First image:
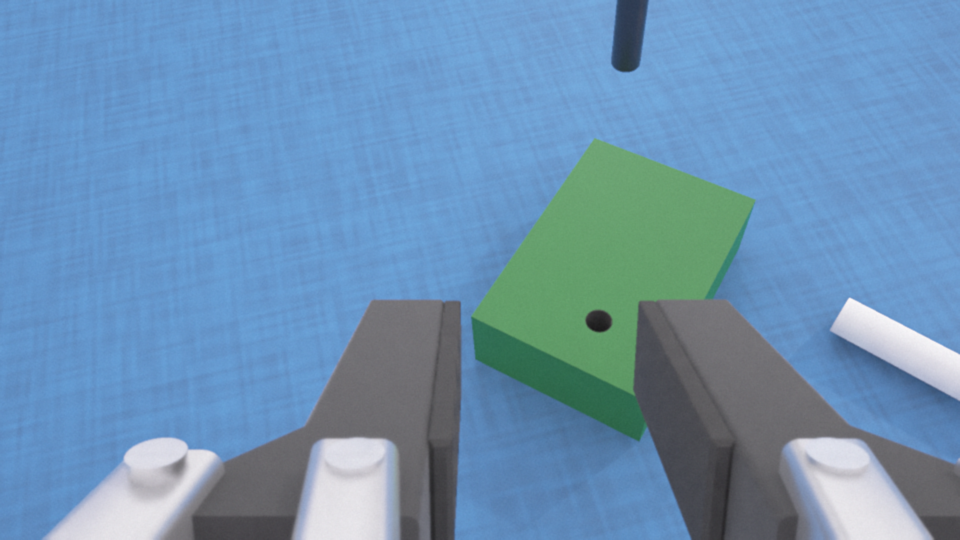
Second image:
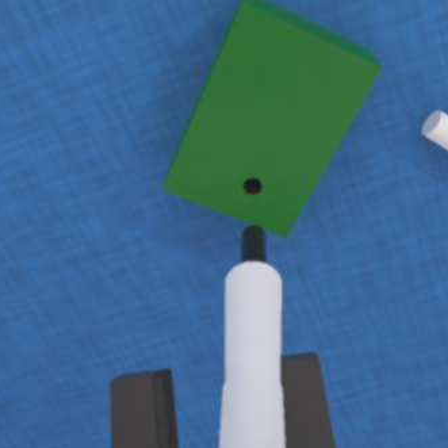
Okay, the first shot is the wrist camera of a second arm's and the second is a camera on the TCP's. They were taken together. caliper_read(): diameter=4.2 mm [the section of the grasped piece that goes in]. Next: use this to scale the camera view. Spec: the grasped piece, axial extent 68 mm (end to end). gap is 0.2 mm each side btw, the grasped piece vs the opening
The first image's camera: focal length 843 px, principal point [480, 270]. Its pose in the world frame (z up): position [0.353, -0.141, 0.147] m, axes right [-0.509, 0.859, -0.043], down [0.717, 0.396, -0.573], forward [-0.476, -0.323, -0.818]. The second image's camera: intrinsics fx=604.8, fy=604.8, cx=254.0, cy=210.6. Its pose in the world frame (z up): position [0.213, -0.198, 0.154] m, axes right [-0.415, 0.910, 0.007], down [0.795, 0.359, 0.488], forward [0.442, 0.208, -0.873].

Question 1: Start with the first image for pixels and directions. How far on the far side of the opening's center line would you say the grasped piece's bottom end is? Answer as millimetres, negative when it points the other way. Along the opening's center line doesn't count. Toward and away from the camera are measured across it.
15
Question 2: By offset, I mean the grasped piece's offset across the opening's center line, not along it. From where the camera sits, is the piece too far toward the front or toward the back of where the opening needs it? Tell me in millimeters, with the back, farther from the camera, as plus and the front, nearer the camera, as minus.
+15 mm
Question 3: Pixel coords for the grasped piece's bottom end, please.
[625, 62]
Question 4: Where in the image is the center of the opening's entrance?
[598, 320]
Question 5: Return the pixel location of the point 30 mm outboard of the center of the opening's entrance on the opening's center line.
[613, 217]
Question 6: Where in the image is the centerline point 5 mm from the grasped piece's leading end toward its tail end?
[628, 35]
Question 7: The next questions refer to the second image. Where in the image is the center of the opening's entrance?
[252, 186]
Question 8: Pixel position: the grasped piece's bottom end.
[253, 234]
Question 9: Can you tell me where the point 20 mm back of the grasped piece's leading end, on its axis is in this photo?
[253, 307]
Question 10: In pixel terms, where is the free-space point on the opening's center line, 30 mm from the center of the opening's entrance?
[253, 250]
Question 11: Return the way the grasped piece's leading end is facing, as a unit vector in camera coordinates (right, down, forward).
[0.00, -0.50, 0.87]
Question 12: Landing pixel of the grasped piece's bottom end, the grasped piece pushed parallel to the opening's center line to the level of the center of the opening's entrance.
[252, 133]
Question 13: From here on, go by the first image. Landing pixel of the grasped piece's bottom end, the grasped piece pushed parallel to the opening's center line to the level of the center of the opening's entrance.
[601, 255]
